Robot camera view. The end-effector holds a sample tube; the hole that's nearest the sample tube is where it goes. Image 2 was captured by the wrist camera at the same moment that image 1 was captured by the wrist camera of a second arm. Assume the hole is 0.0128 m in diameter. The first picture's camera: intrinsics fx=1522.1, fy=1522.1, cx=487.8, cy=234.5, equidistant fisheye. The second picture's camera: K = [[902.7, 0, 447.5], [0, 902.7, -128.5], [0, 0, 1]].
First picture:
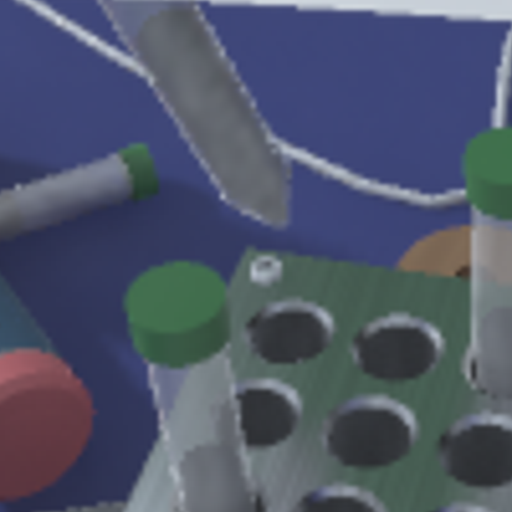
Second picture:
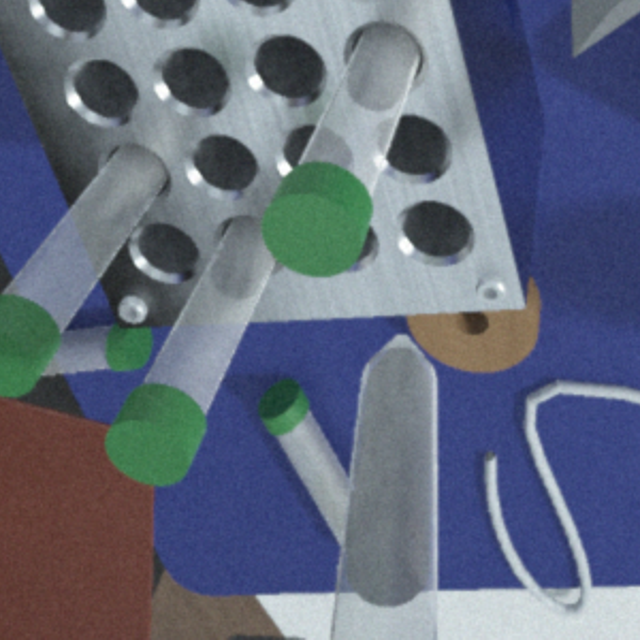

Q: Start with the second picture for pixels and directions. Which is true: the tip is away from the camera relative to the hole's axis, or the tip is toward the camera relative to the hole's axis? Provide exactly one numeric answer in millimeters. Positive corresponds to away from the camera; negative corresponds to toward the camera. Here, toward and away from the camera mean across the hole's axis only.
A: 0.4

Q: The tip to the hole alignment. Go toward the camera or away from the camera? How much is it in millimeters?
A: 0.4 mm toward

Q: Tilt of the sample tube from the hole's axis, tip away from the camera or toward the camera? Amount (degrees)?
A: 17° away

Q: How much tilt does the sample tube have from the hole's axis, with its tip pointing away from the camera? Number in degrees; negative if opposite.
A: 17

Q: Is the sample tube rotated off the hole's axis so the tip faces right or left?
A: Left

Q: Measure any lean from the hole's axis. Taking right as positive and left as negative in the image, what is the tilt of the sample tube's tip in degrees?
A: -7°
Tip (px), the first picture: [281, 220]
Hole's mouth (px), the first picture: [289, 331]
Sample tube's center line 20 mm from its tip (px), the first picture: [230, 138]
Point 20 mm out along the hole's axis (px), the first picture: [277, 241]
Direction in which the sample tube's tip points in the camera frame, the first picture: [0.27, 0.60, 0.76]
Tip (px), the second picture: [401, 342]
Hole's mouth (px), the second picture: [434, 234]
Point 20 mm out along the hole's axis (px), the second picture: [413, 320]
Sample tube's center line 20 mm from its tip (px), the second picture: [396, 429]
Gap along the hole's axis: 24.4 mm
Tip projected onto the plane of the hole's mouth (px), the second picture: [428, 234]
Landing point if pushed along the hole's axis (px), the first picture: [295, 332]

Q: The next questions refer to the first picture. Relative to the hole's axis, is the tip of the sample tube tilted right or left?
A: Right

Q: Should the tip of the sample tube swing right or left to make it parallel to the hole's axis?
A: Left
